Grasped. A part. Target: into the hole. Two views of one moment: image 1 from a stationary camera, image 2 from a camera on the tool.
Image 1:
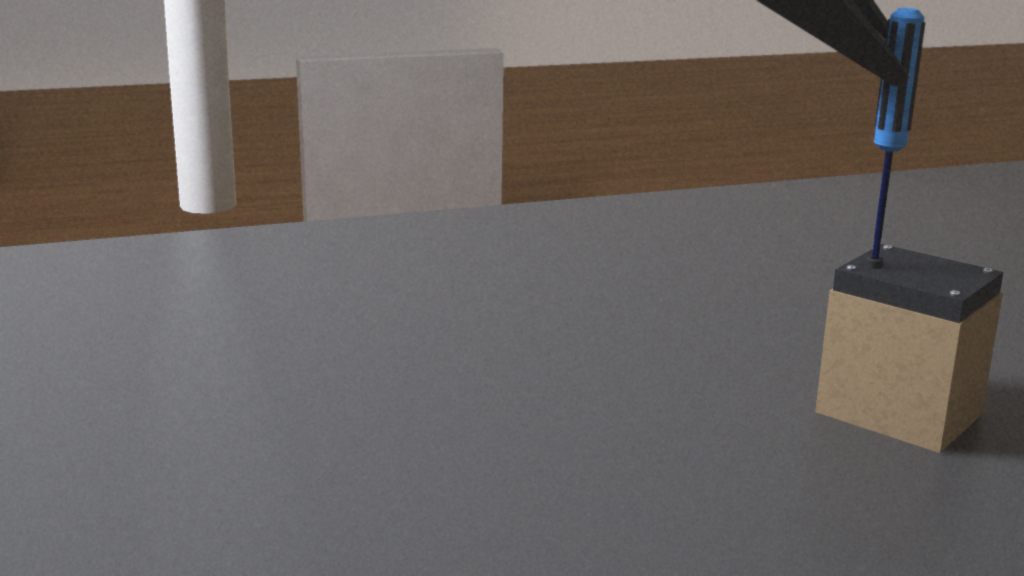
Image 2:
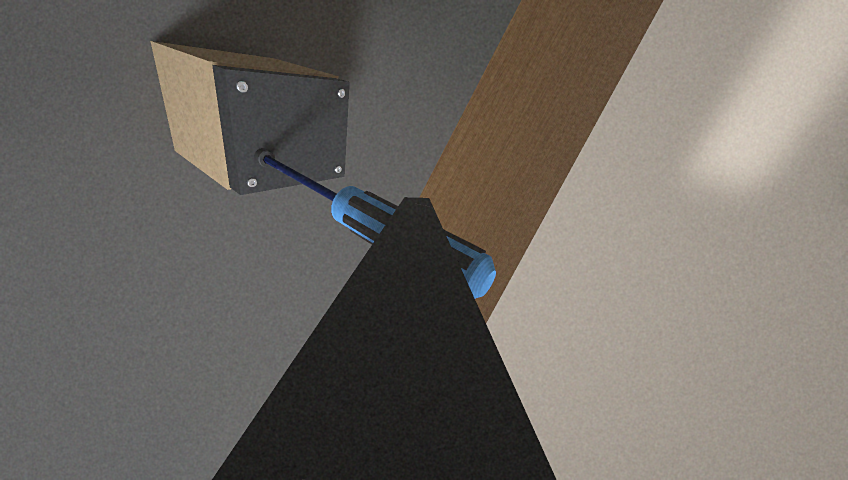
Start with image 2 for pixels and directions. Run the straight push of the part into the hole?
Yes. It's lined up and straight, so guide it straight in.
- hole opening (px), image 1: [875, 258]
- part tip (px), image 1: [875, 257]
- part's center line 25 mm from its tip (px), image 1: [881, 206]
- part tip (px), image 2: [267, 159]
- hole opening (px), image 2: [267, 159]
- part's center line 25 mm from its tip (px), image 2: [299, 177]
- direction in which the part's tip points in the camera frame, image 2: [-0.77, -0.43, 0.47]
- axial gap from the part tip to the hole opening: 0.2 mm
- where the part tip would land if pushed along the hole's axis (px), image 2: [267, 159]
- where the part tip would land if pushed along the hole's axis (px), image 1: [875, 257]
